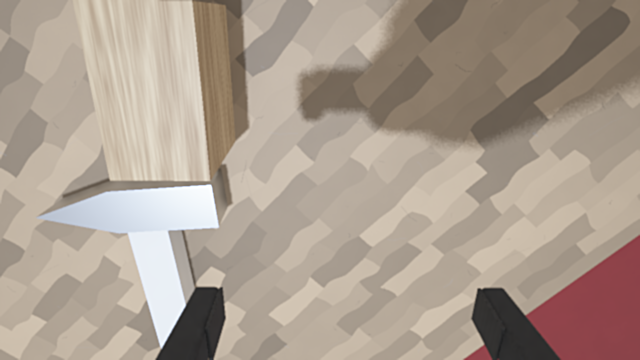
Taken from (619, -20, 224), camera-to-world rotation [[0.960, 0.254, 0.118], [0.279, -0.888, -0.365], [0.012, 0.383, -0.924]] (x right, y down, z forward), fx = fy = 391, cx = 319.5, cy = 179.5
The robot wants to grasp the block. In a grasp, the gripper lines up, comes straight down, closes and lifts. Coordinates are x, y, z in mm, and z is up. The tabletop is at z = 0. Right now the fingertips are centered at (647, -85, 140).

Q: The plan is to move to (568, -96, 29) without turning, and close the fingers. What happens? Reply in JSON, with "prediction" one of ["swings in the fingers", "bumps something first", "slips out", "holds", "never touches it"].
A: {"prediction": "holds"}
